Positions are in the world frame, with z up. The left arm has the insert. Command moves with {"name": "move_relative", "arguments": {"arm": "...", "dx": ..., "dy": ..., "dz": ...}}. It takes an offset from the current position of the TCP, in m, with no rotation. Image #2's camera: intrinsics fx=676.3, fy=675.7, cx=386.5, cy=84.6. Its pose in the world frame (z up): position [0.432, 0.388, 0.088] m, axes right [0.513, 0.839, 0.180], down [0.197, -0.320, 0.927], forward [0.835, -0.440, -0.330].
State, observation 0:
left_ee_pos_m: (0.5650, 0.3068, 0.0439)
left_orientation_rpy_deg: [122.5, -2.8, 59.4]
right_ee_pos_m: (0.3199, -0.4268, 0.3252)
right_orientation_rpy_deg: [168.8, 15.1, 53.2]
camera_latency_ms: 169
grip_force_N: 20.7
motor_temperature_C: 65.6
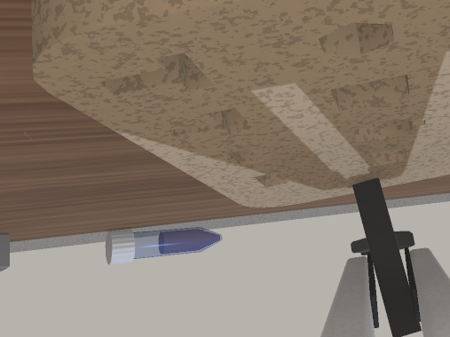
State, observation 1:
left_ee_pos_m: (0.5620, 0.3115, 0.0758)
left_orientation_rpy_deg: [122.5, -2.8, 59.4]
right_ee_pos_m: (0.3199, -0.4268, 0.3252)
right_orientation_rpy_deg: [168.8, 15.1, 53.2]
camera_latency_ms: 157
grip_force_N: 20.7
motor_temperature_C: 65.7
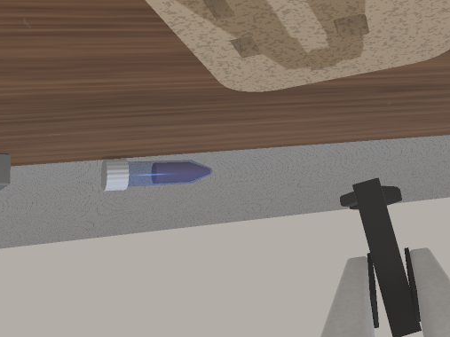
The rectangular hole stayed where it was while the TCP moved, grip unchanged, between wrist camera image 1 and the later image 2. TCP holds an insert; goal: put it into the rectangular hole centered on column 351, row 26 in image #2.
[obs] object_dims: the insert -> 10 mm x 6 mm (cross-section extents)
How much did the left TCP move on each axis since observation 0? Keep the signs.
(-0.0030, 0.0047, 0.0319)
